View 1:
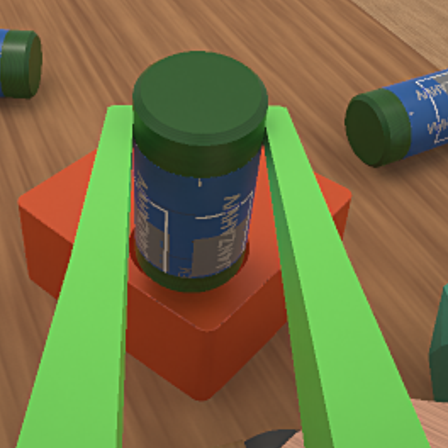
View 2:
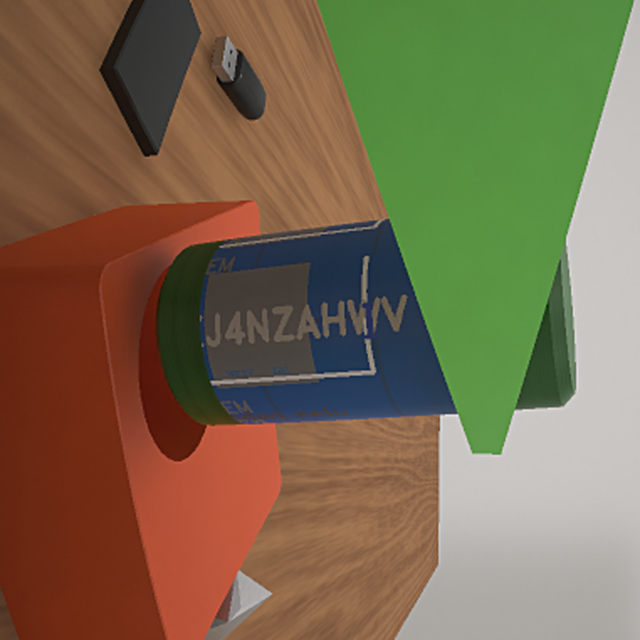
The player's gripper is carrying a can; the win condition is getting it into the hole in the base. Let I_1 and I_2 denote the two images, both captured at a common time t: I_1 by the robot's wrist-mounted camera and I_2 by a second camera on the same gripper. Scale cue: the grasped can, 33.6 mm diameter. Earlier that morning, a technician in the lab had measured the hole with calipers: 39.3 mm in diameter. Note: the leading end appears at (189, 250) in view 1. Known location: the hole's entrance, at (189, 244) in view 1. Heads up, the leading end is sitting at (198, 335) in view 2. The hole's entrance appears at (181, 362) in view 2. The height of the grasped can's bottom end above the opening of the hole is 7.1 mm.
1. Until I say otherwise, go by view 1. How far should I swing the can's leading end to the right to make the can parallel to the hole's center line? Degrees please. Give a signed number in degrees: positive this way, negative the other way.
1
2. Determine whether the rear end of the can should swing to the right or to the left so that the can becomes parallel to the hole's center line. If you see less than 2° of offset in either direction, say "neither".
neither
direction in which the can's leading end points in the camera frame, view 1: [-0.02, 0.78, 0.63]
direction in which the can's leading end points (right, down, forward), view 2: [-0.99, 0.08, 0.14]
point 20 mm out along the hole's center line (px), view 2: (275, 363)
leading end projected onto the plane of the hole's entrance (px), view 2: (164, 335)
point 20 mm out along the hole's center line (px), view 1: (191, 198)
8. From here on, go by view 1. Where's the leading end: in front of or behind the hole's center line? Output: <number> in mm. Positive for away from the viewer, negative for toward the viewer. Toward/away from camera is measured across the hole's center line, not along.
-10
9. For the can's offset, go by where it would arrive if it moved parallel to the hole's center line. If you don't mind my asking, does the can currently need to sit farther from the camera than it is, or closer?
farther
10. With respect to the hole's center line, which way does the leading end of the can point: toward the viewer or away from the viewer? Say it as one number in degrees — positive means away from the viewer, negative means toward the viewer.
9
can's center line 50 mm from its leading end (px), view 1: (197, 140)
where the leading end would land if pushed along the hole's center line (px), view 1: (189, 266)
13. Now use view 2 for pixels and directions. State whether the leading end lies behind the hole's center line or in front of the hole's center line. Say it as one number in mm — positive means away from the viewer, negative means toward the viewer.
-8
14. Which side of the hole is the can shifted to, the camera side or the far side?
The camera side, 8 mm.
